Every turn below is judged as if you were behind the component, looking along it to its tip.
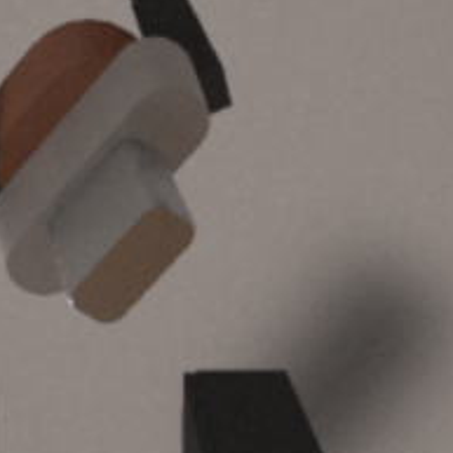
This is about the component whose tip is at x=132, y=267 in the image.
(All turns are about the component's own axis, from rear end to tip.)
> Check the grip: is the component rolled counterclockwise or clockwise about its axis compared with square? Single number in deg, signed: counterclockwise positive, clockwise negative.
-29

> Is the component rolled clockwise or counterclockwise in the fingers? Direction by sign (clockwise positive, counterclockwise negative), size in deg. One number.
+29
